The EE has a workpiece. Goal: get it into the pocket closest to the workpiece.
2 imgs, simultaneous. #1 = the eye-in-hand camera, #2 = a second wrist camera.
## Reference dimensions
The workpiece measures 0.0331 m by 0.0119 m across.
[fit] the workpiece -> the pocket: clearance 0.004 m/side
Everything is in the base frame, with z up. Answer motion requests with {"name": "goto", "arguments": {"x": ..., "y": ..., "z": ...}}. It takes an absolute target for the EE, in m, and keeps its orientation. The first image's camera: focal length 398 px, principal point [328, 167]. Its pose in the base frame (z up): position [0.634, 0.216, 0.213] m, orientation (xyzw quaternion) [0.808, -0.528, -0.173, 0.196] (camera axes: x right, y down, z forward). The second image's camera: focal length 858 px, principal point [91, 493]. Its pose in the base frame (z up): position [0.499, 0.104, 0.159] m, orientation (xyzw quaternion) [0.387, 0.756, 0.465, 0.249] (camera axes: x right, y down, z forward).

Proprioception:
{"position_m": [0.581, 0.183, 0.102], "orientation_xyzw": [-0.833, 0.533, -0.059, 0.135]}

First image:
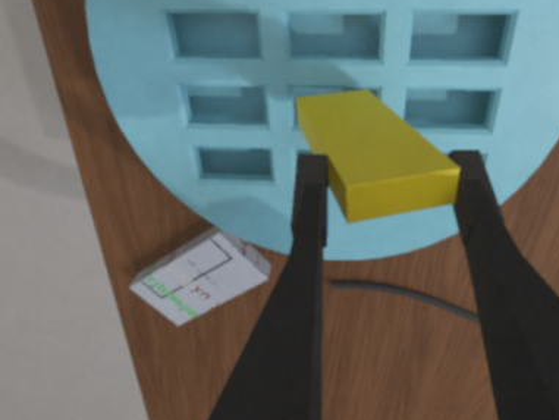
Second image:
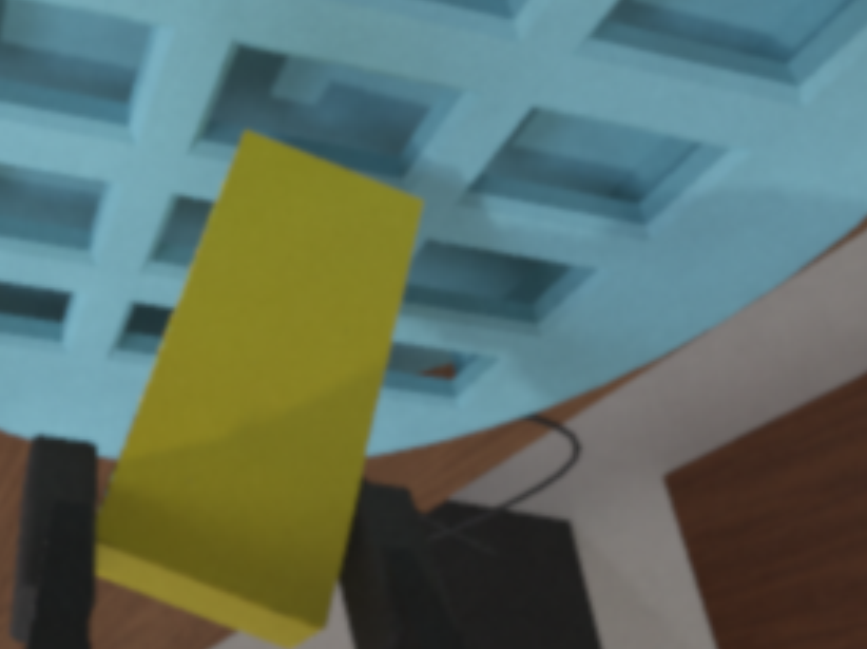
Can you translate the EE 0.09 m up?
{"name": "goto", "arguments": {"x": 0.581, "y": 0.183, "z": 0.192}}
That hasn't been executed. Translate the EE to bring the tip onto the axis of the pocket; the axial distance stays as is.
{"name": "goto", "arguments": {"x": 0.576, "y": 0.181, "z": 0.102}}
